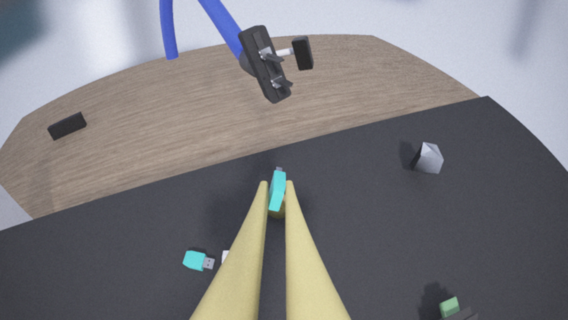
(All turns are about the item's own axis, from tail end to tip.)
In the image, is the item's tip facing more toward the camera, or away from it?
away

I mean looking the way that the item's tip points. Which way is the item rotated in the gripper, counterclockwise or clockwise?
clockwise

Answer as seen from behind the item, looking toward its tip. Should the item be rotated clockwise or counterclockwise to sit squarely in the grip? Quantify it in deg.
15° counterclockwise

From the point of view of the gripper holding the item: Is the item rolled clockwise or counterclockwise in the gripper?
clockwise
